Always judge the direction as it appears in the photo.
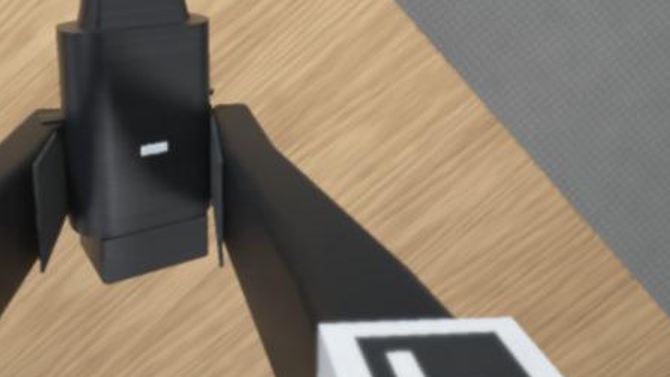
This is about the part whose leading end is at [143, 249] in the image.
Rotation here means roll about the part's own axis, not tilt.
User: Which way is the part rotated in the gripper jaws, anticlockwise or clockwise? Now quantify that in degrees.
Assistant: anticlockwise, 24.5°
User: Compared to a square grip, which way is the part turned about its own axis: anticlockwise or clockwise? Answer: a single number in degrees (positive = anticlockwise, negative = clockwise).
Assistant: 24.5
